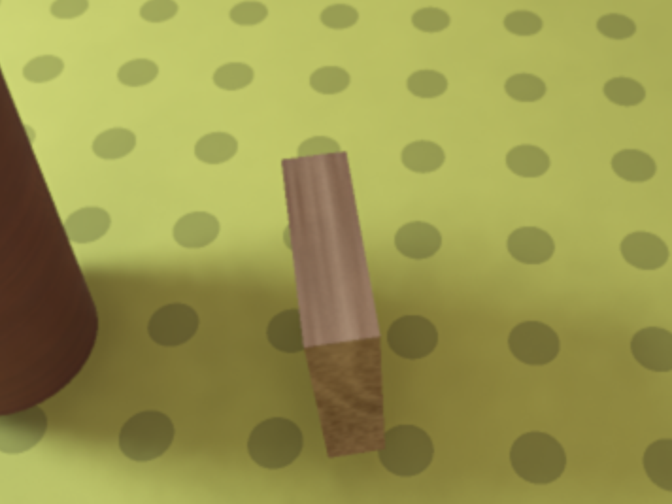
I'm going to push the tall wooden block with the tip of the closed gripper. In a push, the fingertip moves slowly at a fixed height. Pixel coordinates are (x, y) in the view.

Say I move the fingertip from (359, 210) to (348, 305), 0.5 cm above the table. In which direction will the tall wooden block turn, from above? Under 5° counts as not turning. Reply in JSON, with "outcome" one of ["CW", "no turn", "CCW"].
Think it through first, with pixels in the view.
In the view, it goes mostly down.
The center of mass is at (336, 314). Projected to the push's height, it's at (343, 363).
The push's line passes through the center of mass.
Pushing down, through the center of mass, slides it with almost no turn.
Answer: {"outcome": "no turn"}
